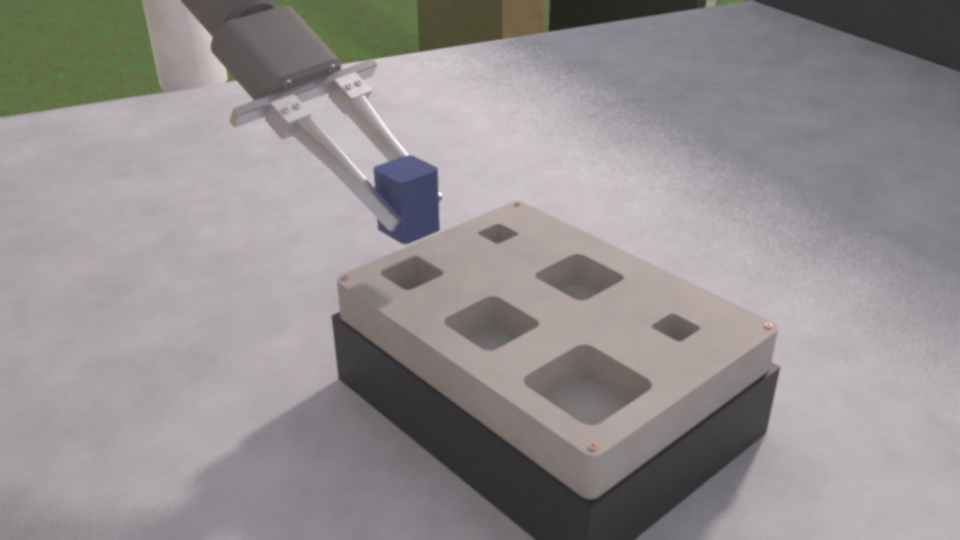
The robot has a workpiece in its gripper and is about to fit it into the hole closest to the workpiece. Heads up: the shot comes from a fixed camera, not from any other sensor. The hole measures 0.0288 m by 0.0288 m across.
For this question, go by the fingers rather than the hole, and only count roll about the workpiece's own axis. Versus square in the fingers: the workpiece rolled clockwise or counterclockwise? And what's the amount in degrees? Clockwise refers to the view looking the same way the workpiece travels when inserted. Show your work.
Across its lower end, its midline runs from x=389, y=236 to x=427, y=221
Square in the fingers, that would run from x=392, y=238 to x=425, y=220
So it's rolled about 9° clockwise
Answer: 9° clockwise

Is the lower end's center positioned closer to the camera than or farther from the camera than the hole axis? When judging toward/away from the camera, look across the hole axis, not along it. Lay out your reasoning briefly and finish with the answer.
Lower end at x=408, y=229, hole at x=411, y=272
Gap along the axis ≈ 27.9 mm
Pushed straight in, it lands at x=411, y=269
Its miss has a component of 2.4 px farther from the camera
Scale that way ≈ 0.87 px/mm
Offset = 2.4 / 0.87 = 2.8 mm
Answer: farther

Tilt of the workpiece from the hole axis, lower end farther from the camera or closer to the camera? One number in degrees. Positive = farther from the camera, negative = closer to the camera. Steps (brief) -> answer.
If it were straight, the workpiece would be seen about 61° from end-on
It's seen about 62° from end-on
Its upper end leans 62 - 61 = 1° farther from the camera, so its lower end points closer to the camera
Answer: -1

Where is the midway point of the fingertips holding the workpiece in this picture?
x=418, y=214

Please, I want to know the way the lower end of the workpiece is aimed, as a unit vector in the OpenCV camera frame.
[0.01, 0.86, 0.52]

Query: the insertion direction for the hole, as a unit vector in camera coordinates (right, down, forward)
[0.01, 0.85, 0.52]

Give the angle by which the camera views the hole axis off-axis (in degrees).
59

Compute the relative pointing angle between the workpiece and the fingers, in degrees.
57

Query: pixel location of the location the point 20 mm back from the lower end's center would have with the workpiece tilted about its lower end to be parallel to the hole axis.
x=407, y=198
